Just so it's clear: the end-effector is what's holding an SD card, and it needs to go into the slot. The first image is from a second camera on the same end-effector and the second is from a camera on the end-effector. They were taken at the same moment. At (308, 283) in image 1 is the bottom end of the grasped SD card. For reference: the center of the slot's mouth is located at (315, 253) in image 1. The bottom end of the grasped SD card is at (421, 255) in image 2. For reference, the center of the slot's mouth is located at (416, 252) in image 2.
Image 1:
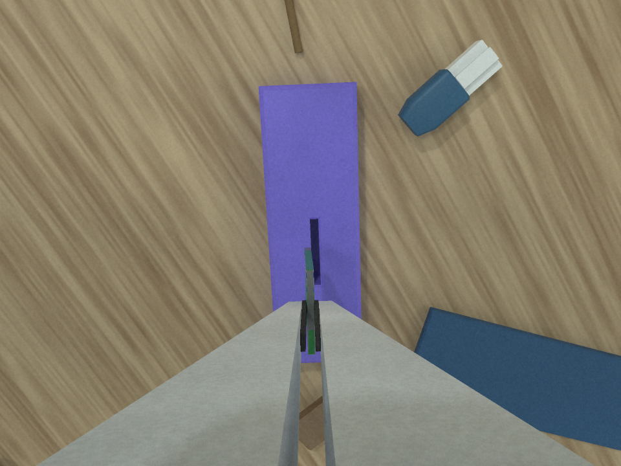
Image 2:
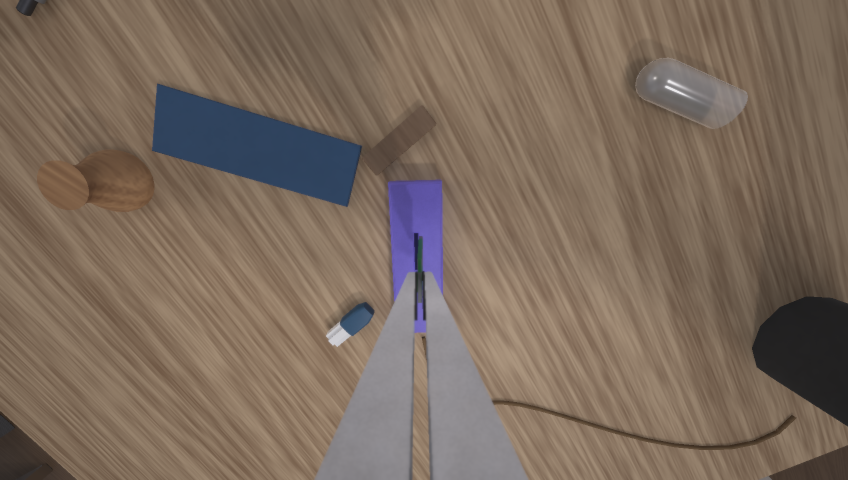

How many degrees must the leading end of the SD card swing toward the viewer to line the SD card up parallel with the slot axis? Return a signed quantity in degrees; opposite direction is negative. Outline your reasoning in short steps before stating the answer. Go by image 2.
If it were straight, the SD card would be seen about 18° from end-on
It's seen about 23° from end-on
Its back end leans 23 - 18 = 5° away from the viewer, so its leading end points toward the viewer
Answer: -5
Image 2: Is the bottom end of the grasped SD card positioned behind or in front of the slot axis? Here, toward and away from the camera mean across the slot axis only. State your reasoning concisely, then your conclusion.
Image 2: leading end at (421, 255), slot at (416, 252)
Image 1: leading end at (308, 283), slot at (315, 253)
Let g be the gap along the axis, d the offset away from image 2's camera, and s the offset to the right in image 2
s ≈ 2.7 mm
In image 2 it looks 1.7 mm out along the axis: 0.29 g + 0.96 d - 0.02 s = 1.7
In image 1 it looks 9.8 mm out along the axis: 0.29 g - 0.95 d - 0.08 s = 9.8
Solving: g = 20.4 mm, d = -4.3 mm
Answer: in front
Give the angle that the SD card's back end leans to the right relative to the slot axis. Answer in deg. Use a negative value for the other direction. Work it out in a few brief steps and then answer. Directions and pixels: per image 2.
Leading end at (421, 255)
30 mm back along its center line: (419, 279)
If it were straight, that would be at (420, 274)
The difference has a component of 0.7 px to the left
At about 2.07 px/mm, that's 0.7 / 2.07 = 0.3 mm
Its back end leans asin(0.3 / 30) = 1° that way, so its leading end points to the right
Answer: -1
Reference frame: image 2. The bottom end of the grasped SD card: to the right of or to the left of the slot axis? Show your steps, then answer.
Leading end at (421, 255), slot at (416, 252)
Gap along the axis ≈ 20.0 mm
Pushed straight in, it lands at (421, 245)
Its miss has a component of 4.2 px to the right
Scale that way ≈ 1.56 px/mm
Offset = 4.2 / 1.56 = 2.7 mm
Answer: right
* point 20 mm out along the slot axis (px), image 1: (316, 271)
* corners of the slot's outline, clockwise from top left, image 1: (309, 219), (318, 219), (320, 285), (312, 285)
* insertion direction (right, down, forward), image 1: [-0.01, -0.26, 0.97]
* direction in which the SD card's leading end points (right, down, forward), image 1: [-0.02, -0.16, 0.99]
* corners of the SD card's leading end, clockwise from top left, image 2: (419, 235), (422, 235), (422, 274), (419, 274)
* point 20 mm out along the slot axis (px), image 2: (416, 262)
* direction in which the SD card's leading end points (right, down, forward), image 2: [0.01, -0.35, 0.94]
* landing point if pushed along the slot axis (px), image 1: (307, 264)
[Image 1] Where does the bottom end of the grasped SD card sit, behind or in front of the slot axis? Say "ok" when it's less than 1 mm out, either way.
behind
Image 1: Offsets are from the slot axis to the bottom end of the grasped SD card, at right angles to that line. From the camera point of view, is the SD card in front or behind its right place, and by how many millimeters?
Behind, 4.1 mm
